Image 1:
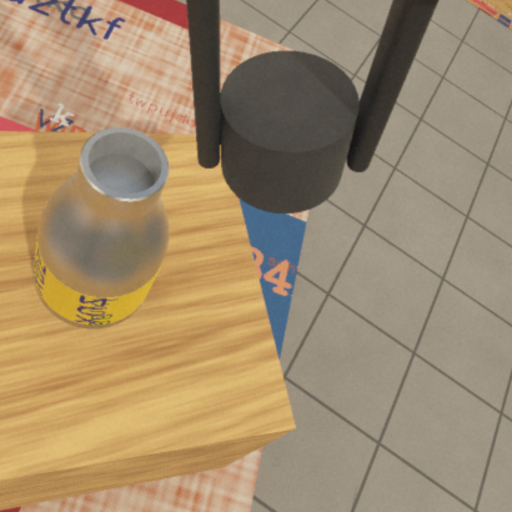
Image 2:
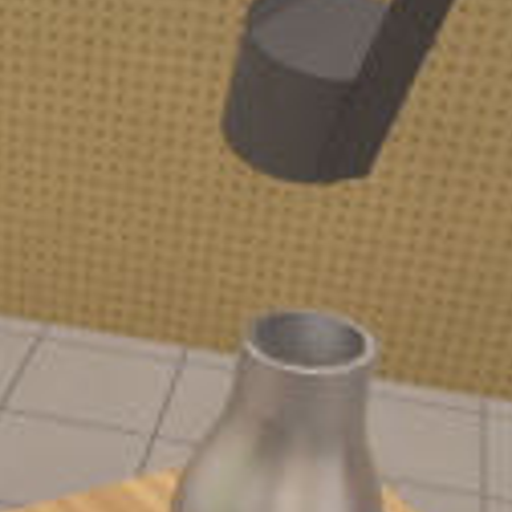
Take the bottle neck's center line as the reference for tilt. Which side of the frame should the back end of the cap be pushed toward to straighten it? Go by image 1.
Right
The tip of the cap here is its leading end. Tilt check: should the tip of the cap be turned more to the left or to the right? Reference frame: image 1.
left
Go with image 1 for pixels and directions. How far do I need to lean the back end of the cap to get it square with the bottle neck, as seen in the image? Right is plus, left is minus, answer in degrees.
17°
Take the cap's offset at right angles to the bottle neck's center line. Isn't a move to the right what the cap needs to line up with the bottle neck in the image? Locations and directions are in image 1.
No
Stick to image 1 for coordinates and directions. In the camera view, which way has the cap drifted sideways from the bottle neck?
To the right
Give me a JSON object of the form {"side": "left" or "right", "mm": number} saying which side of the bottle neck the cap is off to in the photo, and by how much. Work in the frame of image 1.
{"side": "right", "mm": 33.6}
